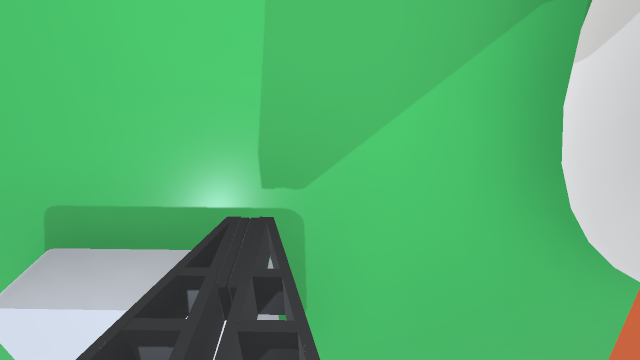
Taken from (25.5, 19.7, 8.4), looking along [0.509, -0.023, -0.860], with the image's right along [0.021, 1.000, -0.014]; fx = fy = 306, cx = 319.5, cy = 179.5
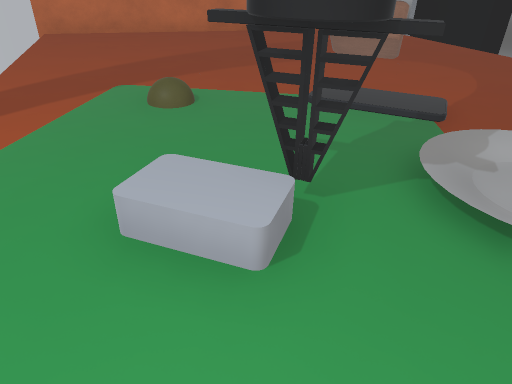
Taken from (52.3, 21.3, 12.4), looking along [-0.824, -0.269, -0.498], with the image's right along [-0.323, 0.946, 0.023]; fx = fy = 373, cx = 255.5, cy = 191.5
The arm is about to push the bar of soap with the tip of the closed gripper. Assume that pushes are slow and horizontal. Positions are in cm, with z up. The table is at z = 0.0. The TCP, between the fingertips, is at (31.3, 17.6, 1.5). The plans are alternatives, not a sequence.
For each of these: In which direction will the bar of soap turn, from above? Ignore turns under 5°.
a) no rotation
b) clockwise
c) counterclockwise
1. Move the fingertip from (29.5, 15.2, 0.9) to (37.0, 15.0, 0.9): b
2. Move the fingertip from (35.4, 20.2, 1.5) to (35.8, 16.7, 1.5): a
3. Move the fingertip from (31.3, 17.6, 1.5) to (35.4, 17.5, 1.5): b
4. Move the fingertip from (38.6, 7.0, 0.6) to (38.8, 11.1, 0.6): c
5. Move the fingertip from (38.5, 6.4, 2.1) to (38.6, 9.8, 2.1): c
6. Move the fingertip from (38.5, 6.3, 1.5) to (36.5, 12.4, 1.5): a
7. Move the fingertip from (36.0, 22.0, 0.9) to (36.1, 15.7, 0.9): a
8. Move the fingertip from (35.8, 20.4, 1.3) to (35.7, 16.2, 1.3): a
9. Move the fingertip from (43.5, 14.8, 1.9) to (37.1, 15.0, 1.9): c
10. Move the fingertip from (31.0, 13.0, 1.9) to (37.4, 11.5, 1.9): c
